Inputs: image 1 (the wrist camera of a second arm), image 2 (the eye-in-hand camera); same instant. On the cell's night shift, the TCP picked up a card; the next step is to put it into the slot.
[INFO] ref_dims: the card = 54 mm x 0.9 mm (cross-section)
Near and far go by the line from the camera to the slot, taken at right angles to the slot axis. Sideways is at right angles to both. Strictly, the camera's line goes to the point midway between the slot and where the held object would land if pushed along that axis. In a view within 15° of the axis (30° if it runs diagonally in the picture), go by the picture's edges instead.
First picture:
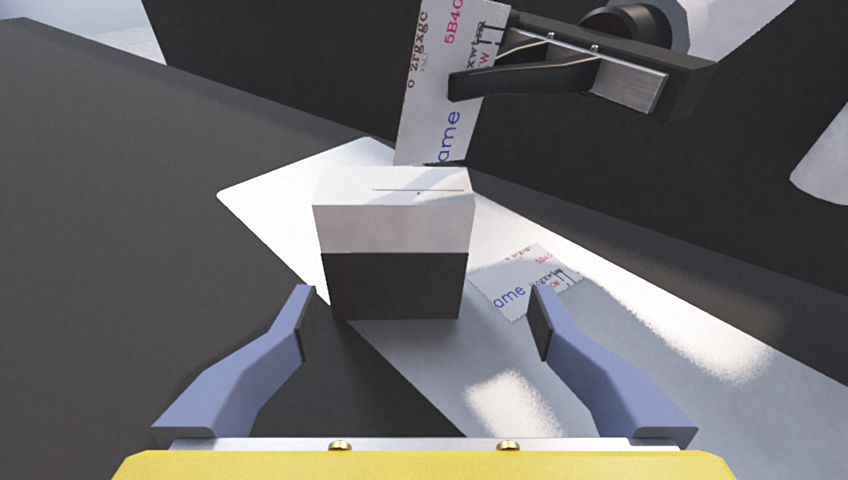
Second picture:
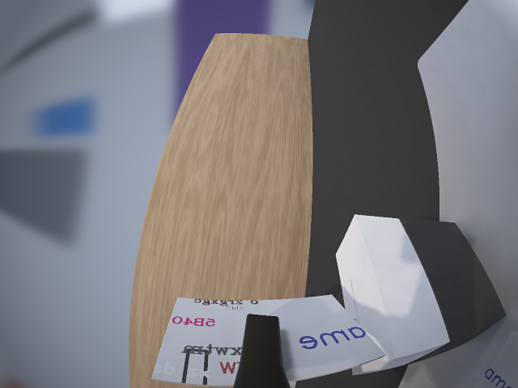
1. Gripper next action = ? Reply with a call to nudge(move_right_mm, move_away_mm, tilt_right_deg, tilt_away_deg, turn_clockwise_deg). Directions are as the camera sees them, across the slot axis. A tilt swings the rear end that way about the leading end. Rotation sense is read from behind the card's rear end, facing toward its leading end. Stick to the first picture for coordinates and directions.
nudge(-6.6, -15.6, -10, -4, 31)
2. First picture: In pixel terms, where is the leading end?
(430, 162)
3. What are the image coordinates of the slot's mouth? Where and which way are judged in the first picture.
(418, 190)
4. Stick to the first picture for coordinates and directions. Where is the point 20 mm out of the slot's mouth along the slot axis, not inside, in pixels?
(419, 160)
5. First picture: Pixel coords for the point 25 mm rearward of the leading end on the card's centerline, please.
(440, 122)
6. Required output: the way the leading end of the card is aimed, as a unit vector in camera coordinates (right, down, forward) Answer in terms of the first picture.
[-0.21, 0.78, 0.59]
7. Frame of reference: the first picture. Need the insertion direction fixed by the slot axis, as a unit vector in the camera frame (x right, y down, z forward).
[-0.04, 0.75, 0.66]
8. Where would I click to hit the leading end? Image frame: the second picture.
(355, 321)
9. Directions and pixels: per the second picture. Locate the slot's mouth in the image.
(357, 317)
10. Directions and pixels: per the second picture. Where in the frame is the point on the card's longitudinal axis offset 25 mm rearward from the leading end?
(308, 329)
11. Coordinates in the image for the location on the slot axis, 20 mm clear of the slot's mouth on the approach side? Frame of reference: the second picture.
(325, 319)
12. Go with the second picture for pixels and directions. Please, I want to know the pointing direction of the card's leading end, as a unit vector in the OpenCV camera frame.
[0.99, 0.05, 0.15]
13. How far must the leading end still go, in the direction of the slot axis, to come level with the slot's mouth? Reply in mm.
10.1 mm
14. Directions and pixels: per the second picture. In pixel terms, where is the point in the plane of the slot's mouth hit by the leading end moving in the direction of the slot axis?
(372, 319)
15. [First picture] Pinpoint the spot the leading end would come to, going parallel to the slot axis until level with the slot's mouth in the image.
(429, 176)
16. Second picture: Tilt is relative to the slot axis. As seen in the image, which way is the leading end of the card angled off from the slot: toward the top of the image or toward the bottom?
top
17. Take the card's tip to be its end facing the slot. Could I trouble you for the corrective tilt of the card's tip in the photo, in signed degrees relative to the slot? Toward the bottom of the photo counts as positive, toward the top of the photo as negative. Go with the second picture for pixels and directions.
+8°
